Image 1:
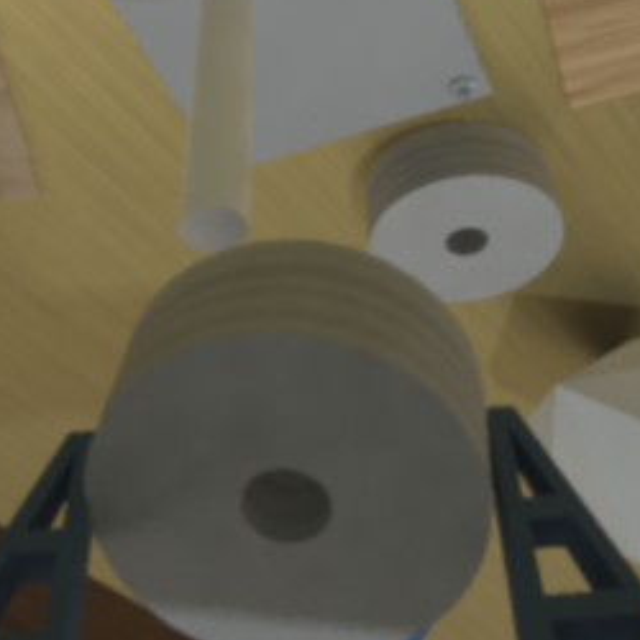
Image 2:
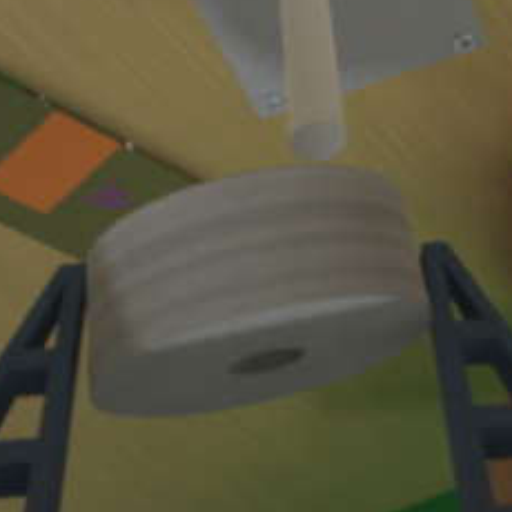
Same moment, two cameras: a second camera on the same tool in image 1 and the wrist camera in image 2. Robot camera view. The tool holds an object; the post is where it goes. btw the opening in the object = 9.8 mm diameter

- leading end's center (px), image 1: (302, 394)
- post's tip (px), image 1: (213, 229)
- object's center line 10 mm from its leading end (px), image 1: (291, 465)
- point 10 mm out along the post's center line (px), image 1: (209, 298)
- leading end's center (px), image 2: (248, 234)
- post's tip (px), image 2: (318, 141)
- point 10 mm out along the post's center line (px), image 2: (323, 197)
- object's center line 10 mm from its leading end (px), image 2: (260, 316)
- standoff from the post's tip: 0.019 m
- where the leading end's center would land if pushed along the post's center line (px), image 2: (247, 119)
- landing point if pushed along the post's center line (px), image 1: (299, 253)
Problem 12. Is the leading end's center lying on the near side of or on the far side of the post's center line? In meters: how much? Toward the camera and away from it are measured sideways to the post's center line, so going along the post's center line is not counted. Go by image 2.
0.006 m to the near side
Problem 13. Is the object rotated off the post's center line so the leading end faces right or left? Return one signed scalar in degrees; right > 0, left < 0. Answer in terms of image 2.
-7
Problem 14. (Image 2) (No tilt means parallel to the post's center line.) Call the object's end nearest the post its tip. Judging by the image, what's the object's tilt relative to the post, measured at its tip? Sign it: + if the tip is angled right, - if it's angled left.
-7°
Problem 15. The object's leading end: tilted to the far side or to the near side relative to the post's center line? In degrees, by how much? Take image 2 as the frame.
17° to the near side
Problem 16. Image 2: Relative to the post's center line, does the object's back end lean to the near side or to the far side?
far side
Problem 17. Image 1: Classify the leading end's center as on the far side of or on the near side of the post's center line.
far side
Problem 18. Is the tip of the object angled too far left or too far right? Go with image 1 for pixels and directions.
Too far right
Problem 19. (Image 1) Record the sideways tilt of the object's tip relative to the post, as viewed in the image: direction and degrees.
Right, 8°
